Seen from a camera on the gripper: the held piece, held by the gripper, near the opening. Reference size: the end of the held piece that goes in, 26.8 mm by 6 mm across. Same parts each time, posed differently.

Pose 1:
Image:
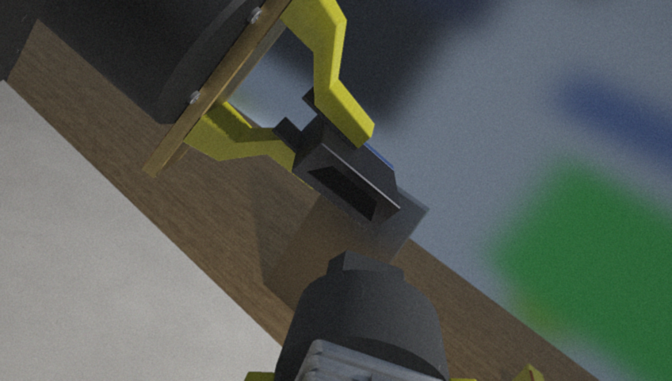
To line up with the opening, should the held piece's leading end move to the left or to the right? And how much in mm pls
Left, 7.0 mm
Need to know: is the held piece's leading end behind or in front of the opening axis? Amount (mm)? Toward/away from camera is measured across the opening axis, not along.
Behind, 19.3 mm
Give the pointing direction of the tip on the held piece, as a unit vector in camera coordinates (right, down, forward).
[0.13, -0.49, 0.86]
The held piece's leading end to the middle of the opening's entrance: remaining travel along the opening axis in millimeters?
14.4 mm

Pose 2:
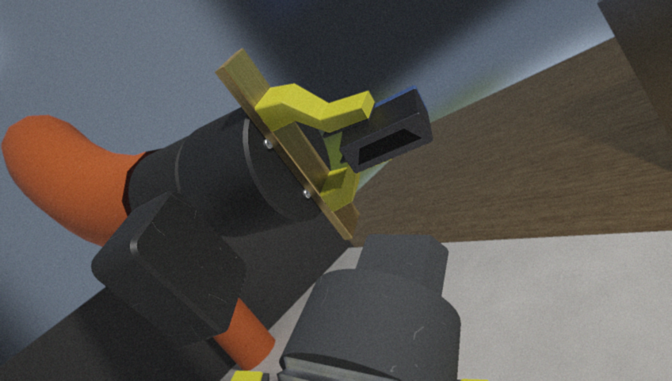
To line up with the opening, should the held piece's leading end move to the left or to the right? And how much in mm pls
Left, 4.7 mm
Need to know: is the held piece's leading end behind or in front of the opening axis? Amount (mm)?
In front, 0.5 mm
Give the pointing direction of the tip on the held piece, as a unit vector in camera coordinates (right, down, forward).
[0.32, -0.70, 0.64]
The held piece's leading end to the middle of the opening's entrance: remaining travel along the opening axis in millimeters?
54.8 mm

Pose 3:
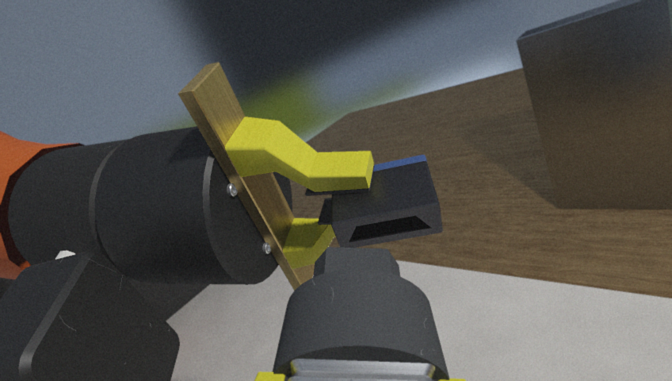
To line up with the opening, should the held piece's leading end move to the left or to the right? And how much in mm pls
Right, 10.6 mm
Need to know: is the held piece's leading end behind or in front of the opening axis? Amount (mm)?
In front, 2.0 mm
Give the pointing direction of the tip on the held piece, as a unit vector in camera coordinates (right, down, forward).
[0.03, -0.58, 0.81]
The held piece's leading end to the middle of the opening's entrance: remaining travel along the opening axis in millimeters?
12.0 mm

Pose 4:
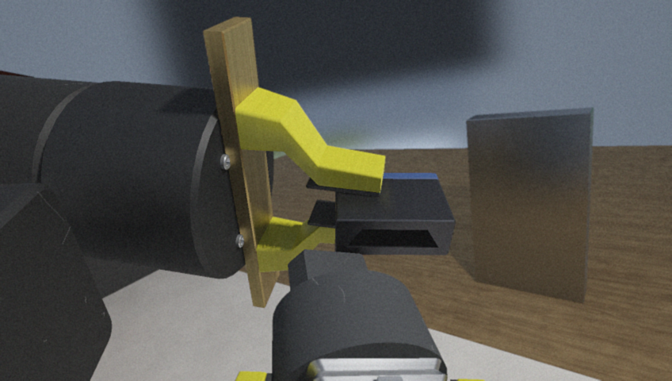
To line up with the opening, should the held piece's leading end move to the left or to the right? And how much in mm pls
Right, 20.0 mm
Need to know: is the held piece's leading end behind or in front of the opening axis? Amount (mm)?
Behind, 4.4 mm
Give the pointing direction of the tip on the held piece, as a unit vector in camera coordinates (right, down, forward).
[-0.18, -0.55, 0.82]
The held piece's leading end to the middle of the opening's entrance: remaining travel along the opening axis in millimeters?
2.2 mm

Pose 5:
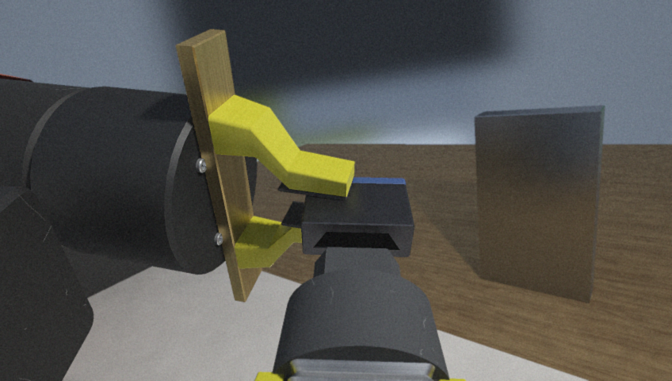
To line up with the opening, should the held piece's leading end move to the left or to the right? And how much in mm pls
0.0 mm
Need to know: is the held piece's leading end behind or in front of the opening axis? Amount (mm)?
0.0 mm
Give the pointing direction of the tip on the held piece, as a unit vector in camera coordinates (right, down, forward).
[0.03, -0.58, 0.81]
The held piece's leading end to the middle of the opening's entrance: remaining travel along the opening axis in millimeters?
6.2 mm

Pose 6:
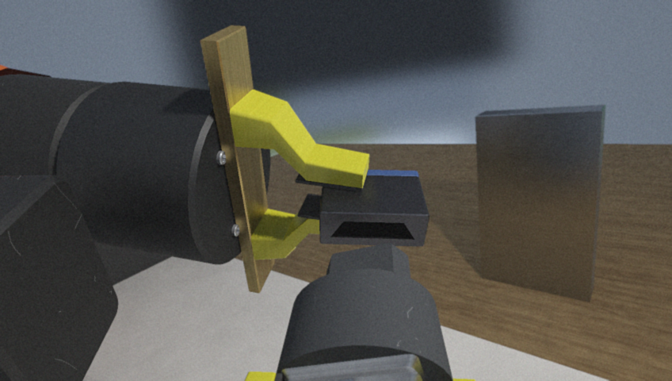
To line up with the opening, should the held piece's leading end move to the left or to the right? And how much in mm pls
Right, 3.5 mm
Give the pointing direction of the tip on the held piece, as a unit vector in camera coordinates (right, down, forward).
[0.07, -0.58, 0.81]
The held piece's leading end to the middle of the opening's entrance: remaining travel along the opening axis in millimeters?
11.3 mm

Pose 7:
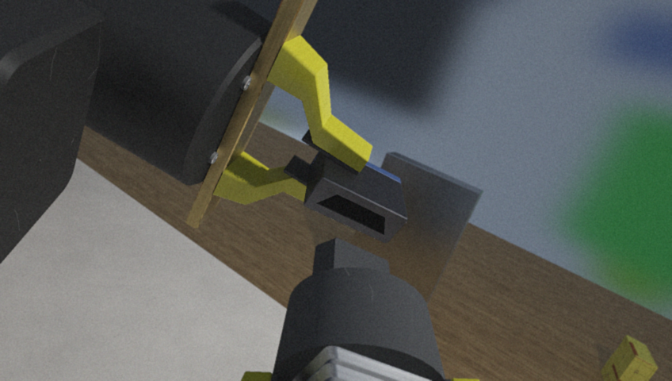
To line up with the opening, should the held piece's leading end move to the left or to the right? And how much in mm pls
Left, 0.1 mm
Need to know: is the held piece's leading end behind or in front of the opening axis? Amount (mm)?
In front, 0.2 mm
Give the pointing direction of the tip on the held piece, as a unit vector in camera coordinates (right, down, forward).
[0.04, -0.58, 0.82]
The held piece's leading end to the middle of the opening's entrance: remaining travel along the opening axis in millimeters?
21.2 mm

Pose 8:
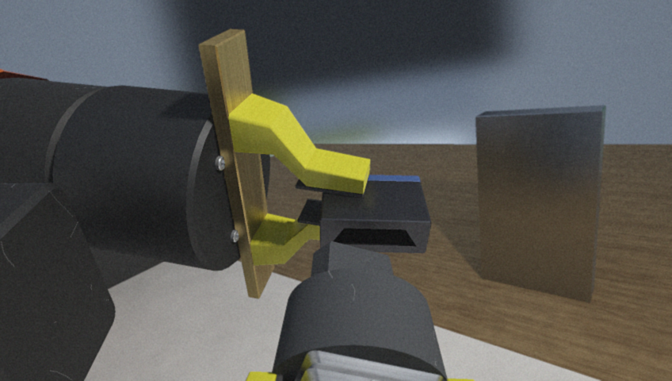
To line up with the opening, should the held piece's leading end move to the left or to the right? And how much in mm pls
Right, 5.8 mm
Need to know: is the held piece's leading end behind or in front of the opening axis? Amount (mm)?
In front, 0.8 mm
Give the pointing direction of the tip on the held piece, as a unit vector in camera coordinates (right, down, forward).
[0.03, -0.58, 0.81]
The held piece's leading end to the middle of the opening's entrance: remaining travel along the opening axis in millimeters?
8.6 mm
